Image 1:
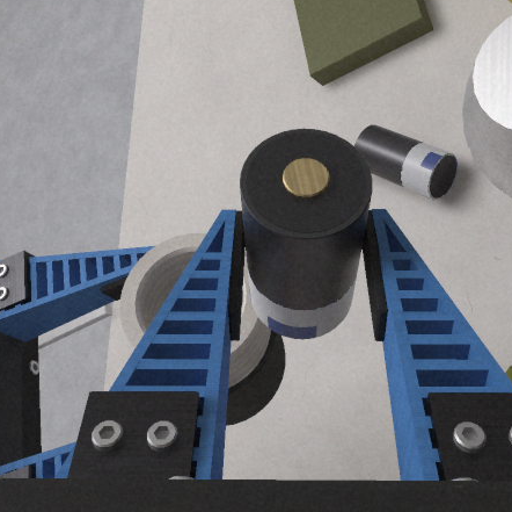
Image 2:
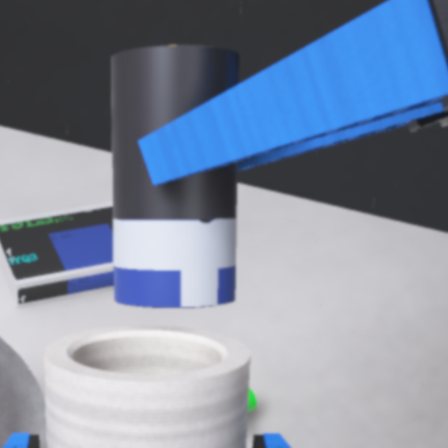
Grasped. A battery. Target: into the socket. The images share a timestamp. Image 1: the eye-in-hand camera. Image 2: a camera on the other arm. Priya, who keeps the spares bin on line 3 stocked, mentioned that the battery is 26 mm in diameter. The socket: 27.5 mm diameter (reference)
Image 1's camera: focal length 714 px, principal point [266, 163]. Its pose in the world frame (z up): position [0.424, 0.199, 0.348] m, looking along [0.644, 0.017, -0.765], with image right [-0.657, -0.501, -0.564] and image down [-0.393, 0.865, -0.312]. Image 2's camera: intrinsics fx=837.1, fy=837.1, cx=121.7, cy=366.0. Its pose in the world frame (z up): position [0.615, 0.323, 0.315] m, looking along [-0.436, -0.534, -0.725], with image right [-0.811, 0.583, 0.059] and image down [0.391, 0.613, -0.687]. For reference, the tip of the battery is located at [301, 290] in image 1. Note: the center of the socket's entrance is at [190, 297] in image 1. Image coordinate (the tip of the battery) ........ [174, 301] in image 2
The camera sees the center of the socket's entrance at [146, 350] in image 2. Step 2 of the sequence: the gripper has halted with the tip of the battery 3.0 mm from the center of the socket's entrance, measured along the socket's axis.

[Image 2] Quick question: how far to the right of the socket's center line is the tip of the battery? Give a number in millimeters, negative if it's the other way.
5
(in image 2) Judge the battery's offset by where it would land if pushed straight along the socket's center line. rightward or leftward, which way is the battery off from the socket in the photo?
rightward
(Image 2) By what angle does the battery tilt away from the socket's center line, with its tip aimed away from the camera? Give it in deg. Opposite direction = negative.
-5
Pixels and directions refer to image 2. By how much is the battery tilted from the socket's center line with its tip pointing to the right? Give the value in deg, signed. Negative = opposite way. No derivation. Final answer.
1
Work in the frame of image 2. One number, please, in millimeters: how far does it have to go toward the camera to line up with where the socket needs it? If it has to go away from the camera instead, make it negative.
+29 mm
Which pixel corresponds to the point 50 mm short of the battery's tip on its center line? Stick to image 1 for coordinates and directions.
[306, 179]
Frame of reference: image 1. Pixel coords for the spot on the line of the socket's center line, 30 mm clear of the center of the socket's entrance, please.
[164, 245]
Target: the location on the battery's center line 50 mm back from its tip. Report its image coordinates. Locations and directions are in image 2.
[175, 55]
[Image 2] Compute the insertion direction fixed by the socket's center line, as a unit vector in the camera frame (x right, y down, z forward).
[0.00, 0.96, 0.29]
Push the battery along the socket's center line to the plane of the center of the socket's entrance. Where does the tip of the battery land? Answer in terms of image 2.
[174, 314]
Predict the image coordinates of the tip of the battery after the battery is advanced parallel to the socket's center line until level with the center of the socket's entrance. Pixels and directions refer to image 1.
[302, 295]
